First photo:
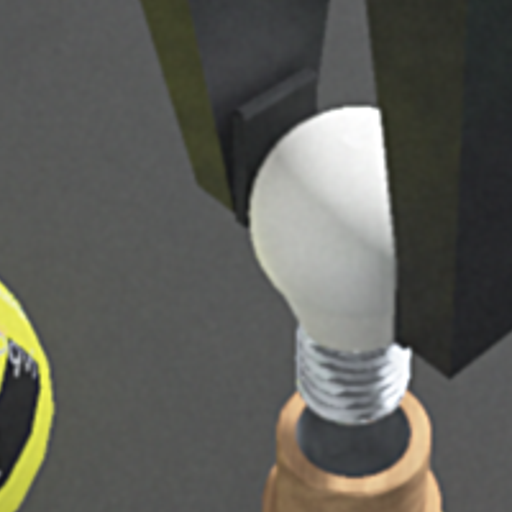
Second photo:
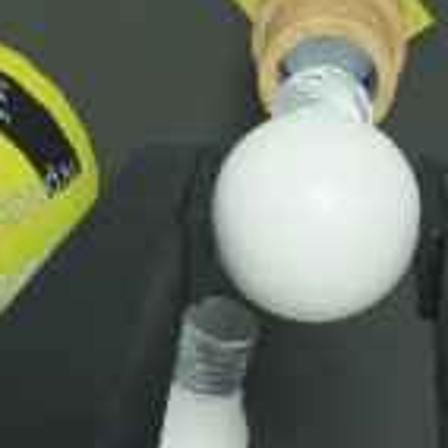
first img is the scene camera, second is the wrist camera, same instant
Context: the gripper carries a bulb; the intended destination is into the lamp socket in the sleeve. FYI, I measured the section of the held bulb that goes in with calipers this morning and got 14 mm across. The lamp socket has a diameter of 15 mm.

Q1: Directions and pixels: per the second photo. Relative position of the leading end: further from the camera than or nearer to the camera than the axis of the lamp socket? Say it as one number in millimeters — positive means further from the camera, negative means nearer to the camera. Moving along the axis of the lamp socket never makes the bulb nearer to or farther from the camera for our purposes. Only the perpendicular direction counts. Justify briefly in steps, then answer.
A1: The second photo: leading end at [322, 110], lamp socket at [326, 83]
The first photo: leading end at [351, 383], lamp socket at [353, 430]
Let g be the gap along the axis, d the offset away from the second photo's camera, and s the offset to the right in the second photo
s ≈ -0.4 mm
In the second photo it looks 3.8 mm out along the axis: 0.4 g + 0.92 d = 3.8
In the first photo it looks 5.8 mm out along the axis: 0.62 g - 0.56 d - 0.54 s = 5.8
Solving: g = 9.1 mm, d = 0.2 mm
So: 0.2
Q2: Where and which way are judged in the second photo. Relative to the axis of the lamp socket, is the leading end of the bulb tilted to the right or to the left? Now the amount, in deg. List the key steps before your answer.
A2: Leading end at [322, 110]
30 mm back along its center line: [315, 217]
If it were straight, that would be at [315, 218]
The difference has a component of 0.2 px to the right
At about 8.58 px/mm, that's 0.2 / 8.58 = 0.0 mm
Its tail end leans asin(0.0 / 30) = 0° that way
So: 0°
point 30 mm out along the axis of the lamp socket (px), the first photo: [358, 269]
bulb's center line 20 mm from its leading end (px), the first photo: [355, 273]
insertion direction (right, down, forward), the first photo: [-0.01, 0.76, 0.65]
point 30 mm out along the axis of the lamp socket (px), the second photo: [320, 180]
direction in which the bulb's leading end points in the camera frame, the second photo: [0.01, -0.44, 0.90]
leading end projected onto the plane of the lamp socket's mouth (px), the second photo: [324, 84]
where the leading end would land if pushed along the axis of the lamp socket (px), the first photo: [350, 430]
